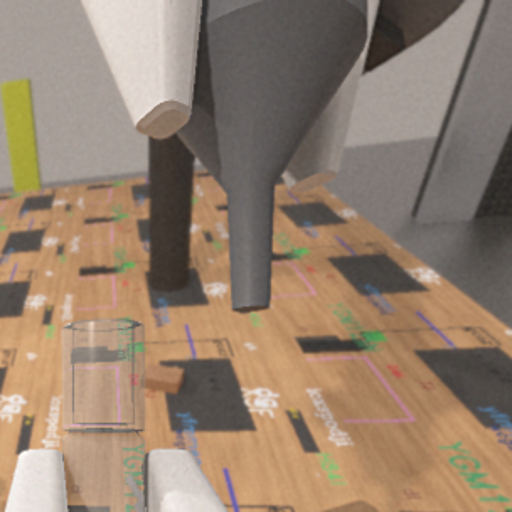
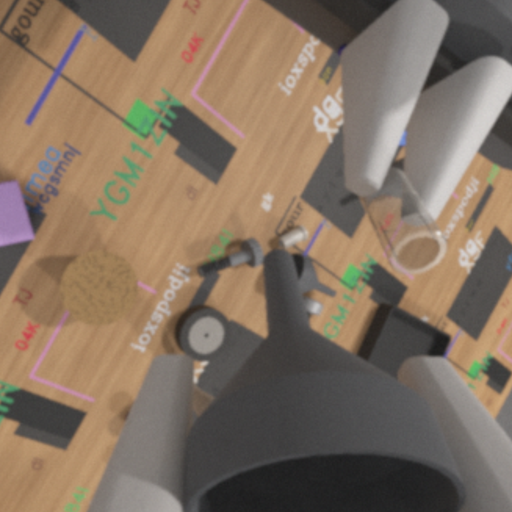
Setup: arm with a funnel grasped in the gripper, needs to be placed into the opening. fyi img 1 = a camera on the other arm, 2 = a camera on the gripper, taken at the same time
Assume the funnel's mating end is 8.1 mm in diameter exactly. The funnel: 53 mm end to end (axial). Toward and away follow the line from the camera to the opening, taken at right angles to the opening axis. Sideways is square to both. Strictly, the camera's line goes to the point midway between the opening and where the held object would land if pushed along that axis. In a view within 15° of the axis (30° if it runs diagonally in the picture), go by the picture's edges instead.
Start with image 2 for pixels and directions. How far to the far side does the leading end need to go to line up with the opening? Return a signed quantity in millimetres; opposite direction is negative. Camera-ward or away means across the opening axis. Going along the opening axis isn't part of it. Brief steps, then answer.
Image 2: leading end at x=277, y=260, opening at x=418, y=253
Image 1: leading end at x=250, y=309, opening at x=102, y=325
Let g be the gap along the axis, d the offset away from image 2's camera, and s the offset to the right in image 2
s ≈ -28.5 mm
In image 2 it looks -11.9 mm out along the axis: 0.69 g + 0.71 d + 0.13 s = -11.9
In image 1 it looks 2.1 mm out along the axis: 0.99 g - 0.07 d + 0.14 s = 2.1
Solving: g = 5.0 mm, d = -16.4 mm
Answer: 16.4
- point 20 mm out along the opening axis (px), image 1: x=102, y=197
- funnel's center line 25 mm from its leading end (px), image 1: x=250, y=173
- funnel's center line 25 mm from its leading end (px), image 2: x=292, y=350
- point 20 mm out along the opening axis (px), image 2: x=452, y=316
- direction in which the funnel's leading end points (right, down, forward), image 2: [-0.02, -0.69, 0.72]
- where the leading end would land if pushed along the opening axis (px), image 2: x=275, y=246
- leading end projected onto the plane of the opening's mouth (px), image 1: x=250, y=336
